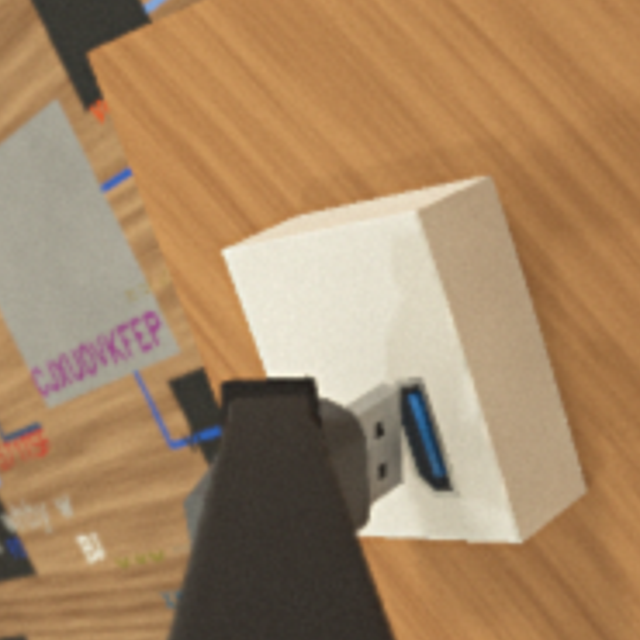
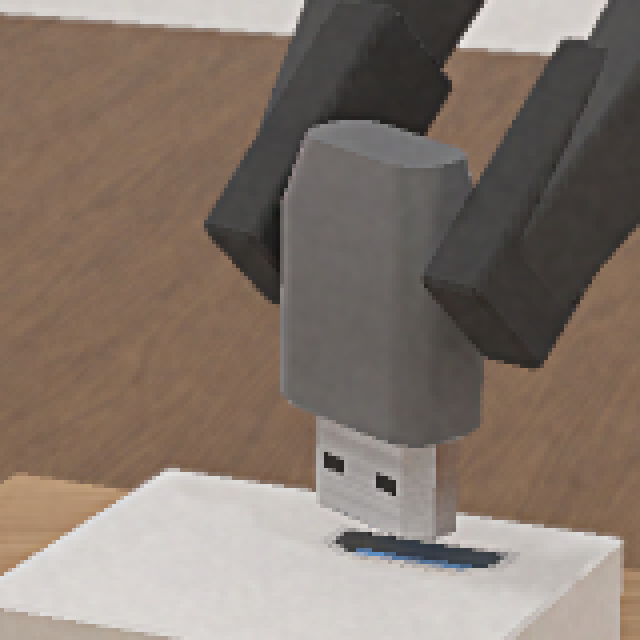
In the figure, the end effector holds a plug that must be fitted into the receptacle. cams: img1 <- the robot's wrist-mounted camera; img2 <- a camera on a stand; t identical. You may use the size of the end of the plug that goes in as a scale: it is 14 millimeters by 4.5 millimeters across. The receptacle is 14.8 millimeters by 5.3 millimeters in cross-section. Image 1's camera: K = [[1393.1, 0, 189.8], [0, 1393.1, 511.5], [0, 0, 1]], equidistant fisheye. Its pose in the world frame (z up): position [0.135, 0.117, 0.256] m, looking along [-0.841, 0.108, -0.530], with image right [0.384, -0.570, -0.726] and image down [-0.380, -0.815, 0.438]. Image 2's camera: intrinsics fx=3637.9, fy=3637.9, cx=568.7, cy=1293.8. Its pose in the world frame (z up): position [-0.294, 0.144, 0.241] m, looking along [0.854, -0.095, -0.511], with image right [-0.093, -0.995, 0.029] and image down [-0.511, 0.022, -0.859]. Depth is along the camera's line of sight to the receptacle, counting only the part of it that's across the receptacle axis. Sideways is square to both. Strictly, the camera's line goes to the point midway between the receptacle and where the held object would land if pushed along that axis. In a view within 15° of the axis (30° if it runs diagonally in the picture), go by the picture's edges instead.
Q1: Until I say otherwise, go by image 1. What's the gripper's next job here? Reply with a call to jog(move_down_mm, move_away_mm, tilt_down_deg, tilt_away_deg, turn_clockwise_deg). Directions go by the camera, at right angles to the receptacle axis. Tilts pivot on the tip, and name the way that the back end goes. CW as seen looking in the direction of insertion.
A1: jog(3.2, -0.6, -1, -3, -22)
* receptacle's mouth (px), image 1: (421, 438)
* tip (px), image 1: (389, 429)
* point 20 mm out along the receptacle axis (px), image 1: (316, 507)
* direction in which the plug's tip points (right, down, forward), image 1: [0.74, -0.47, 0.49]
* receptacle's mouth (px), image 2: (415, 551)
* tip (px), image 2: (378, 516)
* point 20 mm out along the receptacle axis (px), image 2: (417, 316)
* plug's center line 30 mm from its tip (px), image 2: (385, 157)
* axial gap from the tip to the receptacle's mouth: 3 mm
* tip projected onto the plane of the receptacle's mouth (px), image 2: (377, 553)
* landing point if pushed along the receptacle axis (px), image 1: (405, 419)
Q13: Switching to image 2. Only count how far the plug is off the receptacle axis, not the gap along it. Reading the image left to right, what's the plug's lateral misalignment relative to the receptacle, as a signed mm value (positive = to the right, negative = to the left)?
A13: -3 mm
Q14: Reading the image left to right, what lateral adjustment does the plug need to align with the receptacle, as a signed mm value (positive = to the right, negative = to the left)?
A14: +3 mm
